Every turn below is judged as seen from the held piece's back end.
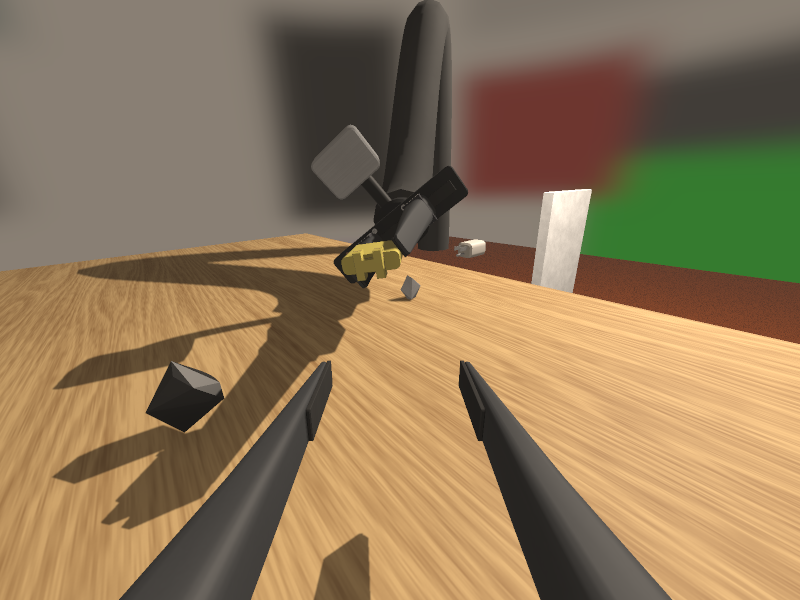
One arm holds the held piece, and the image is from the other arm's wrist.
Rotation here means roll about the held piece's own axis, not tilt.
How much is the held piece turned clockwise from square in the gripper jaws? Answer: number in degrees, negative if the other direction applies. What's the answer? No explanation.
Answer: -30
